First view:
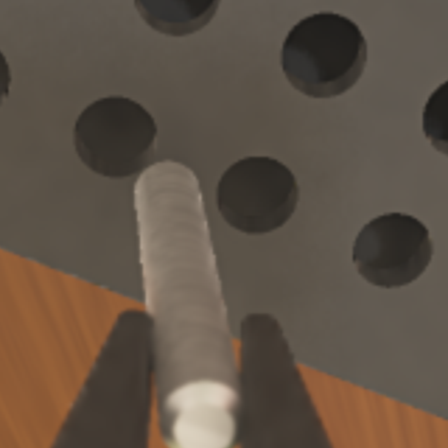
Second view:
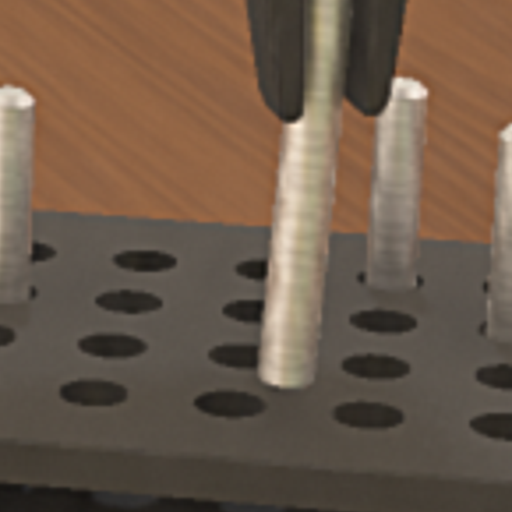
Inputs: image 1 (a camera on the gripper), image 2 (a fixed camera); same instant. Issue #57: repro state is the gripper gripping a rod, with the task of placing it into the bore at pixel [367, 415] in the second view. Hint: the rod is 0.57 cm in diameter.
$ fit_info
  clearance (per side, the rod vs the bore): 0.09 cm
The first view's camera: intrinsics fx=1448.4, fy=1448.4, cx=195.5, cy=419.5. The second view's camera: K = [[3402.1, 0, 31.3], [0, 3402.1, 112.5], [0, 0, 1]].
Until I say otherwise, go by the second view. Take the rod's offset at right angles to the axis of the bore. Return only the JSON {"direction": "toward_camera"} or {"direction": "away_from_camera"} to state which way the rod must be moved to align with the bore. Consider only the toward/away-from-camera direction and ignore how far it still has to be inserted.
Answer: {"direction": "away_from_camera"}
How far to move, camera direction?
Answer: 1.1 mm away from the camera.
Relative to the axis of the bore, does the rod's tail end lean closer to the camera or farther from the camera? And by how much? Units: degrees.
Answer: farther, 0.6°
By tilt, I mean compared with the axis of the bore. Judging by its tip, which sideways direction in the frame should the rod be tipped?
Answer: Right
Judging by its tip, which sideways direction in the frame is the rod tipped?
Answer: Left
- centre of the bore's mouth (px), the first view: [257, 195]
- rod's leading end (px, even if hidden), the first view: [166, 188]
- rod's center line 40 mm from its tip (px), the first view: [201, 407]
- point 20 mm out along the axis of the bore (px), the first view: [273, 284]
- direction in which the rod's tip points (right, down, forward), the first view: [-0.07, -0.49, 0.87]
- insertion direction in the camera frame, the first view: [-0.03, -0.49, 0.87]
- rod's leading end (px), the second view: [285, 385]
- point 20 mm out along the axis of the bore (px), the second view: [378, 226]
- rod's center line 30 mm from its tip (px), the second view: [314, 98]
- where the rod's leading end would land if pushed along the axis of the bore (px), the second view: [283, 414]
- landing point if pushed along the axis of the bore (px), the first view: [166, 176]
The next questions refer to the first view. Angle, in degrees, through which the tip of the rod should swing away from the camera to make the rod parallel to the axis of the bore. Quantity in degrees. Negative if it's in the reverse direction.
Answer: 0.7
